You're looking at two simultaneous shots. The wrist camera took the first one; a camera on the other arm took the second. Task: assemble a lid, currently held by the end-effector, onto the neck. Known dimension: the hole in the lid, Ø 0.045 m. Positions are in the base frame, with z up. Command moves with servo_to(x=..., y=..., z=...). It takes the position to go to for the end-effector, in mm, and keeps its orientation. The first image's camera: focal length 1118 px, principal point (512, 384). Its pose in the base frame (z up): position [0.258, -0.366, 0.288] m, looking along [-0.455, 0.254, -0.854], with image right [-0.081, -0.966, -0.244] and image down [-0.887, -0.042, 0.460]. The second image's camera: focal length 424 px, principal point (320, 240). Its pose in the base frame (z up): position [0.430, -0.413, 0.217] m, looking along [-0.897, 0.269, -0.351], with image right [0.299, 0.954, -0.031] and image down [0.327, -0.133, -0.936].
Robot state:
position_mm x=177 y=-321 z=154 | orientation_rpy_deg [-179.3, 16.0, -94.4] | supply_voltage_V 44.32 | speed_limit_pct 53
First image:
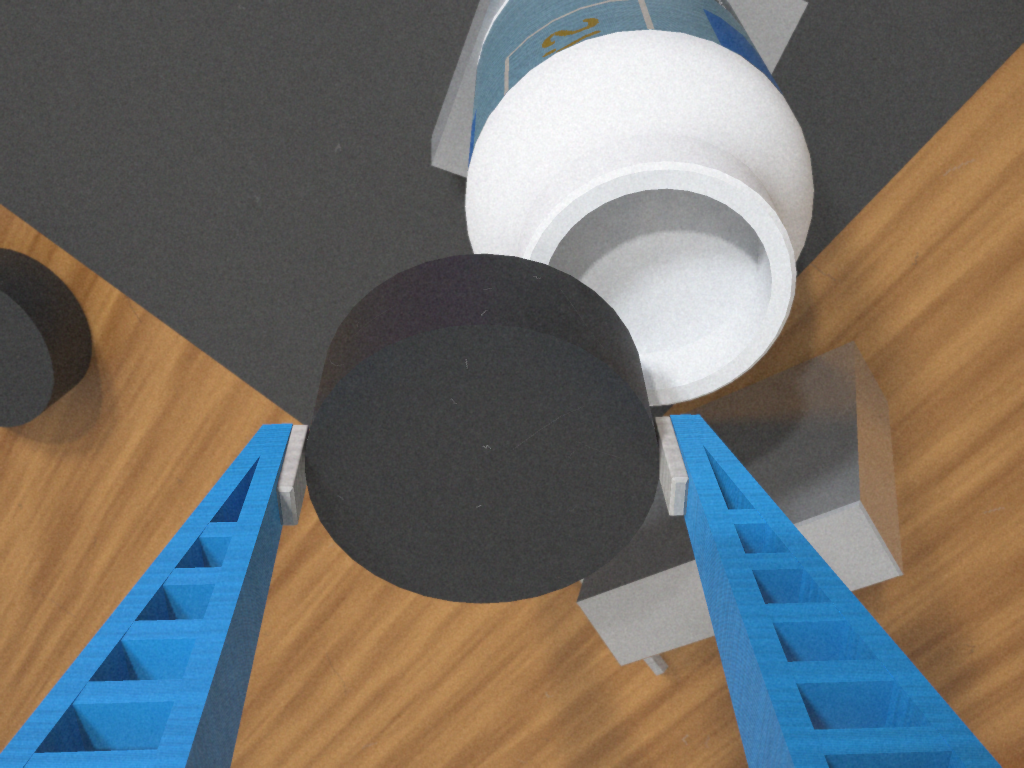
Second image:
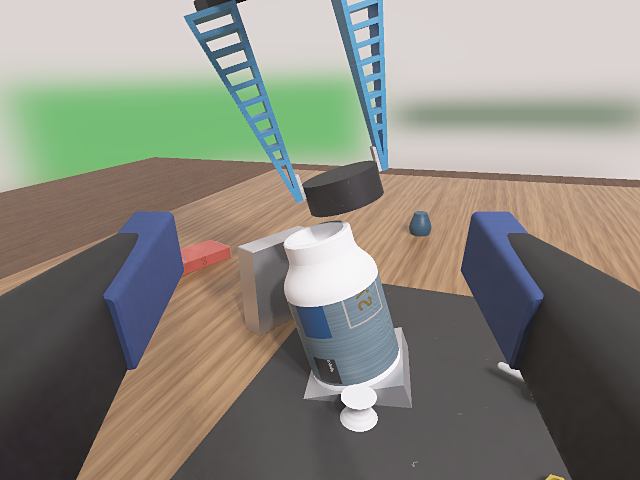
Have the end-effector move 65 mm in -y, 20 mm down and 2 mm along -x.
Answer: servo_to(x=175, y=-386, z=134)
